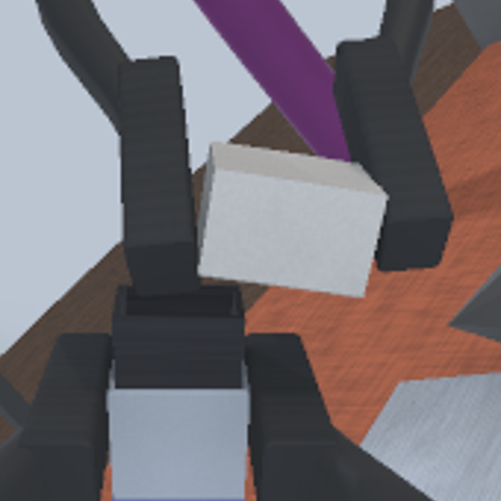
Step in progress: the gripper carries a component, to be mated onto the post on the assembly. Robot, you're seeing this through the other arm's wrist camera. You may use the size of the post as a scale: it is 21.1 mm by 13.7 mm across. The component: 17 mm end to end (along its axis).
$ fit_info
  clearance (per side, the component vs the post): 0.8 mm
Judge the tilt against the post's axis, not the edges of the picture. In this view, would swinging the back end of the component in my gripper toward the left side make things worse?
No
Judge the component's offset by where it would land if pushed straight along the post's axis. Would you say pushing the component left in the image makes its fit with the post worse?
No
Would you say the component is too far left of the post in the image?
No
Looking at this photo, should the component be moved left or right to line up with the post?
It should be moved left.
